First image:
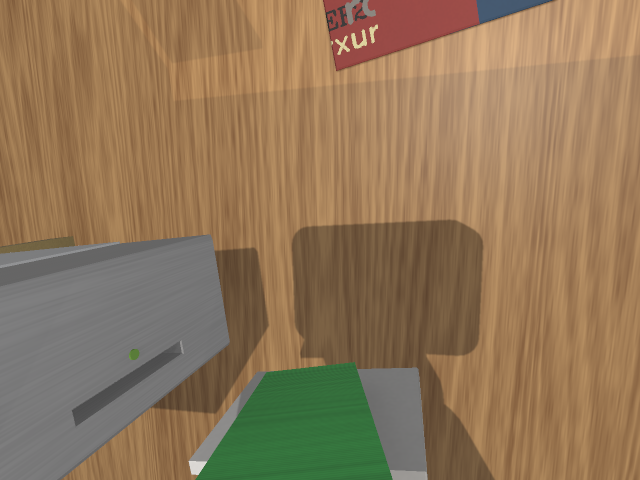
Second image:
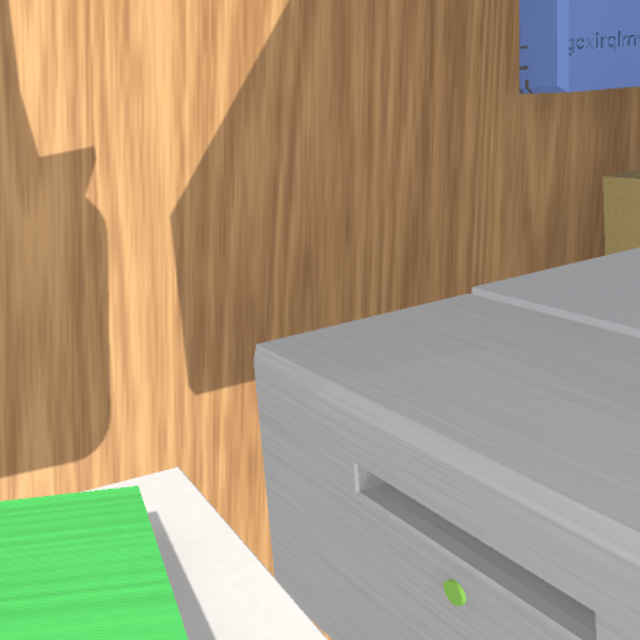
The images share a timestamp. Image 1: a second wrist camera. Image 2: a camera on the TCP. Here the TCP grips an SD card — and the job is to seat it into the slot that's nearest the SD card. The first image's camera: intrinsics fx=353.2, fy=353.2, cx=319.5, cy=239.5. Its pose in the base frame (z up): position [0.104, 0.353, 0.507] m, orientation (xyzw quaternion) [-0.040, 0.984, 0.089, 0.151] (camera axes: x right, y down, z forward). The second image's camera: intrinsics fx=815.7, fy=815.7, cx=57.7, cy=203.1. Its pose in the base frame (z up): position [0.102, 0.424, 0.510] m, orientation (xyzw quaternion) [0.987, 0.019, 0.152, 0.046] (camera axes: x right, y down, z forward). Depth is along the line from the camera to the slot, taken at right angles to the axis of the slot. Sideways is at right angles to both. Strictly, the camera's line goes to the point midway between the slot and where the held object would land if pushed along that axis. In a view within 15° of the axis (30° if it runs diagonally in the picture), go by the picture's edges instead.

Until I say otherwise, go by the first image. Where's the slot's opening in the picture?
(137, 376)
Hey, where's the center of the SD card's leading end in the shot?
(229, 413)
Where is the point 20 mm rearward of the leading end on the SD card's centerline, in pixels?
(343, 414)
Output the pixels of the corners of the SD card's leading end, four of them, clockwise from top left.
(256, 371), (258, 381), (190, 474), (187, 460)
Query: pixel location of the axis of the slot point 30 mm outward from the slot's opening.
(283, 384)
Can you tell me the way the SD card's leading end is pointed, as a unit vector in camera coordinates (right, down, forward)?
[-0.96, 0.11, 0.25]
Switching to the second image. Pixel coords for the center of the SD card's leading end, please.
(241, 548)
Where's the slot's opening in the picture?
(453, 541)
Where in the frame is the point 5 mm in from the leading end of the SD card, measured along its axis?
(177, 566)
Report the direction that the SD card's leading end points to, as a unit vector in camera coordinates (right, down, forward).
[0.96, -0.18, 0.20]
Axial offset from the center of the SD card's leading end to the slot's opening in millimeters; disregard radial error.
19 mm
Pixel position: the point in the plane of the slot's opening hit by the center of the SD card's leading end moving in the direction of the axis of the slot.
(453, 480)
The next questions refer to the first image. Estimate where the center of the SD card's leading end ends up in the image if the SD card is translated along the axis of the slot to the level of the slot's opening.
(141, 405)
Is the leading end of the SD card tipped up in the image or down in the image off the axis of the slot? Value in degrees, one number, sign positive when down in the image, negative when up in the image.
4
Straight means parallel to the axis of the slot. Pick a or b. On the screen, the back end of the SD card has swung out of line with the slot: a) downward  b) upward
b
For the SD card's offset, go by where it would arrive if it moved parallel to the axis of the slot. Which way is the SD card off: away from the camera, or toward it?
away
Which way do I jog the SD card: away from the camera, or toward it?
toward
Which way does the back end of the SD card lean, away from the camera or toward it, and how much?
Away from the camera, 3 degrees.
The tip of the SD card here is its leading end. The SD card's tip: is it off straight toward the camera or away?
Toward, by 3°.
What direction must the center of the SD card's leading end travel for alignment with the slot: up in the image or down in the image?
up
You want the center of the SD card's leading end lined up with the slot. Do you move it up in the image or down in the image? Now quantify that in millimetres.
5 mm up
